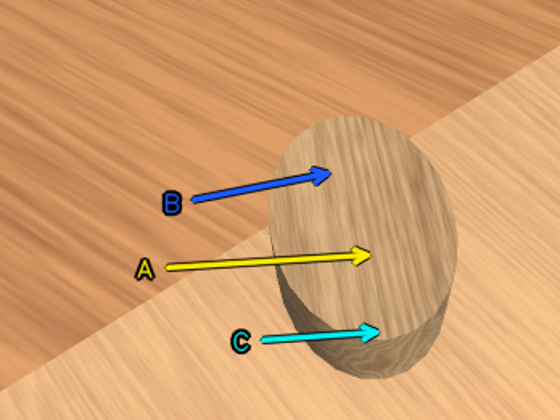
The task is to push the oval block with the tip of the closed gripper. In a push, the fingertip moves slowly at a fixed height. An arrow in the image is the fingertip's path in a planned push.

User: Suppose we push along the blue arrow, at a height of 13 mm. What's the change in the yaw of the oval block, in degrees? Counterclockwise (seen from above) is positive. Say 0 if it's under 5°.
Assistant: -21
